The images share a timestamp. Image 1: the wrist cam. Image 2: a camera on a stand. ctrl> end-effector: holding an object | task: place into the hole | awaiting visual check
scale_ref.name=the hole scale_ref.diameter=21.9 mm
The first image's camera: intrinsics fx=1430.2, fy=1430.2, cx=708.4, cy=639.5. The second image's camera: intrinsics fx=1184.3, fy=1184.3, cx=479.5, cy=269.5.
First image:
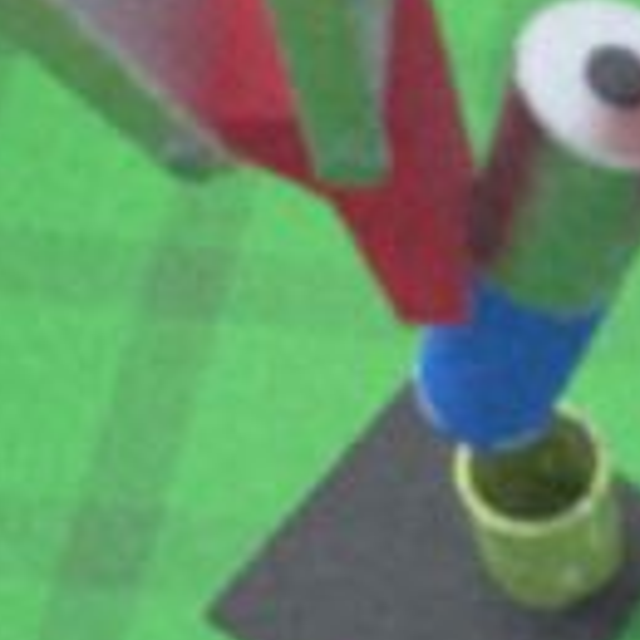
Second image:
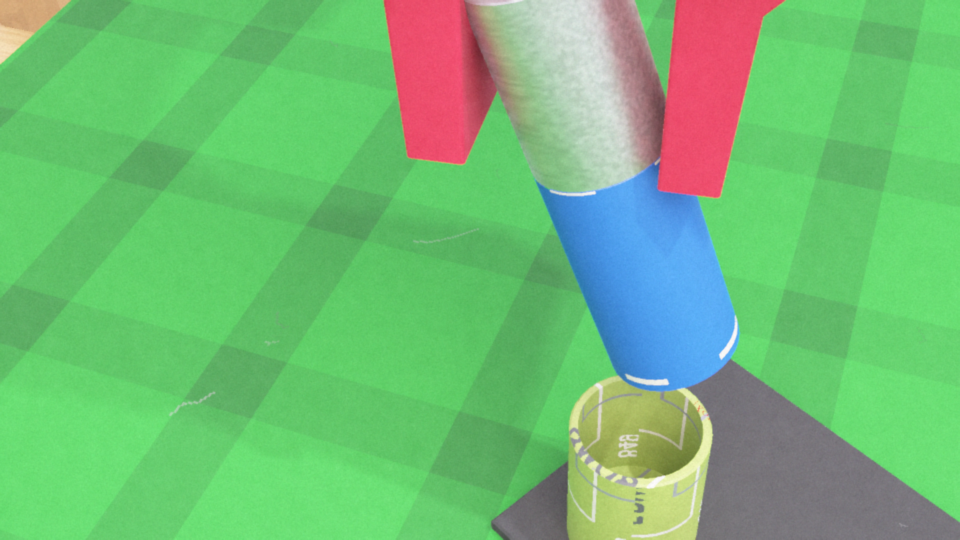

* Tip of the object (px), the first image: (485, 387)
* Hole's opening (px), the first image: (532, 463)
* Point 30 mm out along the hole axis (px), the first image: (508, 365)
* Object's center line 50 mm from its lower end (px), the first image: (569, 191)
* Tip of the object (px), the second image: (674, 344)
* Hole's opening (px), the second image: (640, 426)
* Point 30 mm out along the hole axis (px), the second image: (651, 310)
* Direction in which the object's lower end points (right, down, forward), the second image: [0.35, 0.73, 0.58]
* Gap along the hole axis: 23.3 mm
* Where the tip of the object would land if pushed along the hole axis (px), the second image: (664, 432)
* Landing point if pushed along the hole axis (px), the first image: (506, 462)

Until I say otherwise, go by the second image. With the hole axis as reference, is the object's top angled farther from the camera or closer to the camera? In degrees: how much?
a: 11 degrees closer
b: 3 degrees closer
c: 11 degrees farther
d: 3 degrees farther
d

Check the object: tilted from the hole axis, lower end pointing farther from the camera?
No

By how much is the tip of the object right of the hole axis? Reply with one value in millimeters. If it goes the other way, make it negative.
+4.2

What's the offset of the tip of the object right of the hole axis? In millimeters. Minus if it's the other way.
+4.2

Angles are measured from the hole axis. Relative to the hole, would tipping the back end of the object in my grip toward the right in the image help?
Yes

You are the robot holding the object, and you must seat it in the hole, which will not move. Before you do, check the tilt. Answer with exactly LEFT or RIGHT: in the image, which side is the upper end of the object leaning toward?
LEFT

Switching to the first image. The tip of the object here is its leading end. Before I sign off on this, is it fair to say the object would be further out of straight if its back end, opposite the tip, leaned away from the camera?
No

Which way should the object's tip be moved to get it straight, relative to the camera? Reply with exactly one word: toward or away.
toward
